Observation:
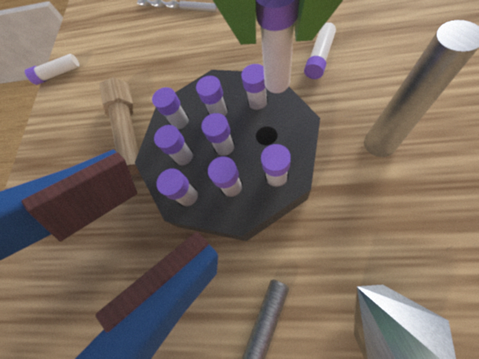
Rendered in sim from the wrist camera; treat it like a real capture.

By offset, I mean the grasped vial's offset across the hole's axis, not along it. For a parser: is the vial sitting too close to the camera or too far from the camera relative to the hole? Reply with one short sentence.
It is too far from the camera.

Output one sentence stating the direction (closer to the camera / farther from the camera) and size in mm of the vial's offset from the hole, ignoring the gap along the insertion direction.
The vial is 4 mm farther from the camera.

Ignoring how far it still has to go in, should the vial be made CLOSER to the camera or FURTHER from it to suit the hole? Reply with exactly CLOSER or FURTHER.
CLOSER

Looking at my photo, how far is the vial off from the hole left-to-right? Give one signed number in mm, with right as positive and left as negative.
+7 mm

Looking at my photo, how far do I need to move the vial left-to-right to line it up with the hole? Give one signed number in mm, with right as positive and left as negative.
-7 mm

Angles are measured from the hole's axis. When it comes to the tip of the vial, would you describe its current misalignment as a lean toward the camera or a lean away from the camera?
Away

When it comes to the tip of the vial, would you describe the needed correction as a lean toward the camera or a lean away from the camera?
Toward
